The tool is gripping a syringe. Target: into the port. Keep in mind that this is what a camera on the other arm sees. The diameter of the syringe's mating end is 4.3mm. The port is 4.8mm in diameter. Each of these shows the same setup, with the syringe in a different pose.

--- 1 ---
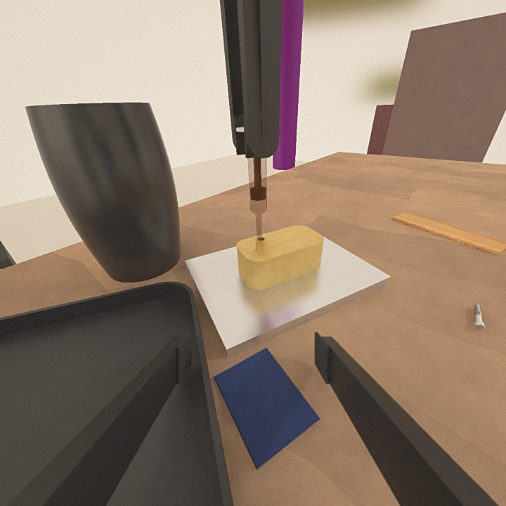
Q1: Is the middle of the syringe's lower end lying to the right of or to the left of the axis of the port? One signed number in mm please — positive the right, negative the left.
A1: -1.0
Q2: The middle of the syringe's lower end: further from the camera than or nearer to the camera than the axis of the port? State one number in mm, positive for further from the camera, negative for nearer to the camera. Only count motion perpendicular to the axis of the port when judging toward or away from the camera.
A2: -0.5

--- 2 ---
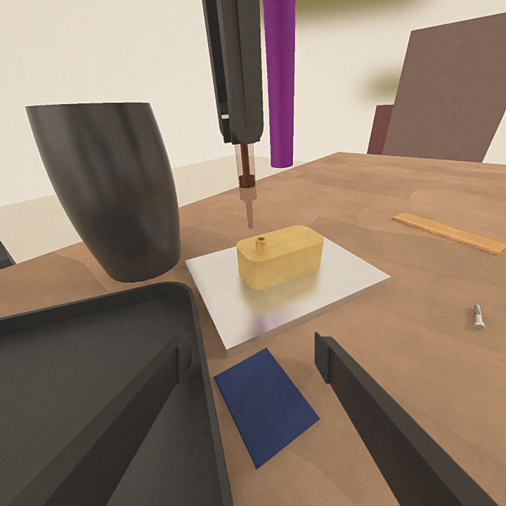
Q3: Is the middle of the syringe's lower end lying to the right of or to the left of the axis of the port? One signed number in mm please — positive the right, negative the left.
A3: -6.5
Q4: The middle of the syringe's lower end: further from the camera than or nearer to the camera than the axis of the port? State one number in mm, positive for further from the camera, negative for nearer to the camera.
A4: +4.3

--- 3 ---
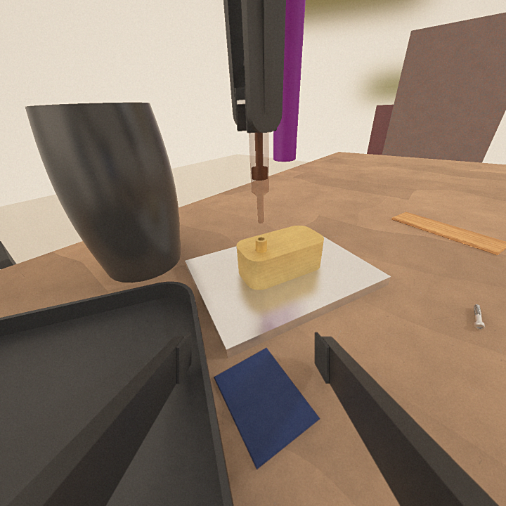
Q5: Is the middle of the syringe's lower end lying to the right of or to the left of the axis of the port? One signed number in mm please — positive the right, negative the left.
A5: 0.0
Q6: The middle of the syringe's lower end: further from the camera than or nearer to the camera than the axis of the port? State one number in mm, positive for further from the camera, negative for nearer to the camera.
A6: 0.0

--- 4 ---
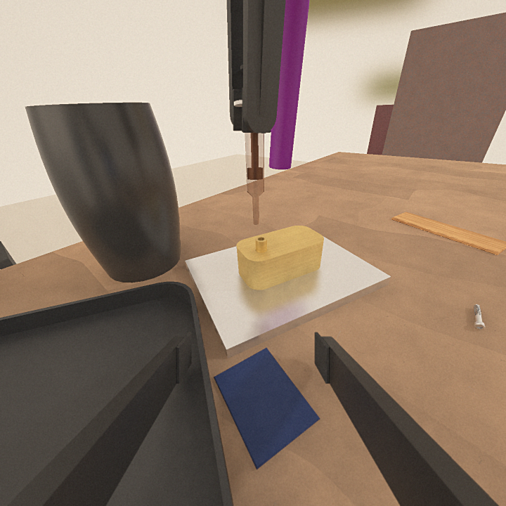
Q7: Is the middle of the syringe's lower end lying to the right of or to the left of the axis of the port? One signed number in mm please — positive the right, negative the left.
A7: -3.0
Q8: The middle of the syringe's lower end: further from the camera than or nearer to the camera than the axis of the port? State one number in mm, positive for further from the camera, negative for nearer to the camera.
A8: -1.6

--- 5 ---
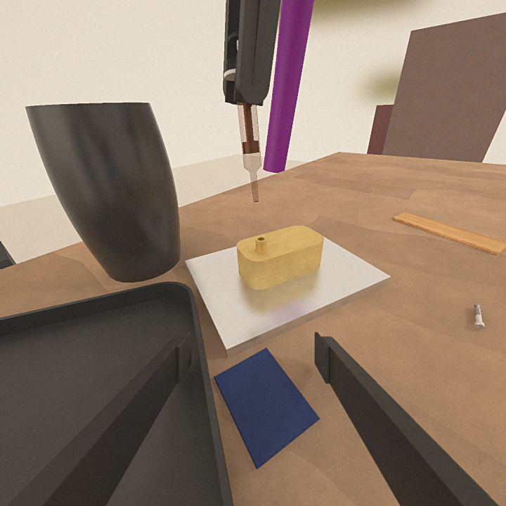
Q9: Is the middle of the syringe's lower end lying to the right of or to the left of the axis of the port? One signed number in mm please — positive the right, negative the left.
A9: -2.6
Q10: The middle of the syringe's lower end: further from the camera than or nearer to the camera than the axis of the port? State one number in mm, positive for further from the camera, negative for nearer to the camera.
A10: +1.7

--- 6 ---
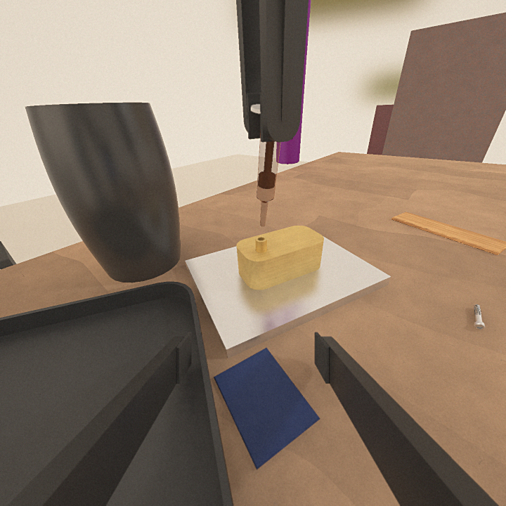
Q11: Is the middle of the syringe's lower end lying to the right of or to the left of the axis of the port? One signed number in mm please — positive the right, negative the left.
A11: +1.1
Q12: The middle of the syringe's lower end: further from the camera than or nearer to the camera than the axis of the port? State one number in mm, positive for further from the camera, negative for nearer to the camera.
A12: -0.5

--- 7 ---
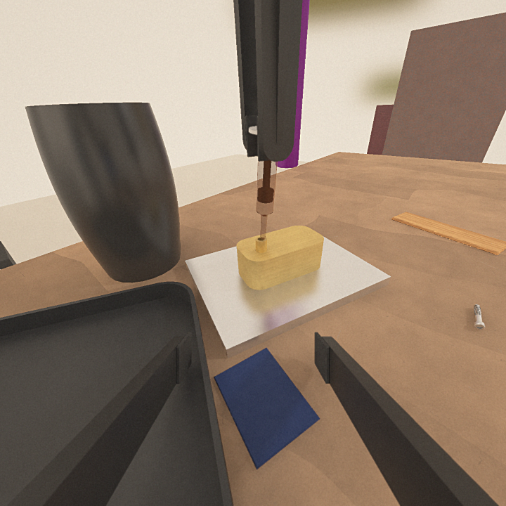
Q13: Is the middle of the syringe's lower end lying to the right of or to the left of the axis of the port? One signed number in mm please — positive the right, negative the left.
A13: +1.2
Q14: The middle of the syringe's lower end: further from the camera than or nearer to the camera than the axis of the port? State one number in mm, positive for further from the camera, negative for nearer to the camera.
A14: 0.0

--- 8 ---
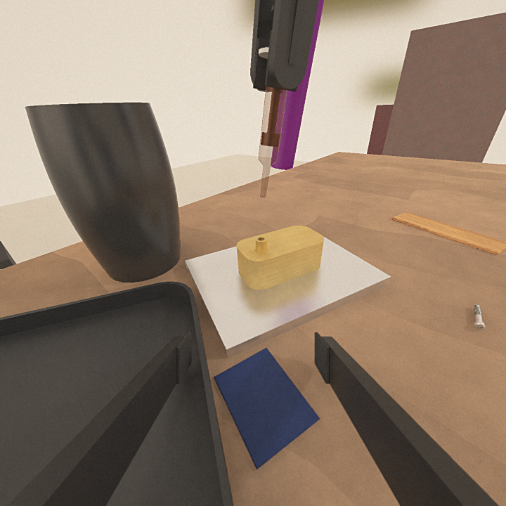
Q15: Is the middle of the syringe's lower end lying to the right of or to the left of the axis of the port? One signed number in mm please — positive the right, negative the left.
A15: +1.6
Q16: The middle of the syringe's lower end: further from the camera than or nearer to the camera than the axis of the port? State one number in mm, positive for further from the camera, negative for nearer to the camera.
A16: -3.4
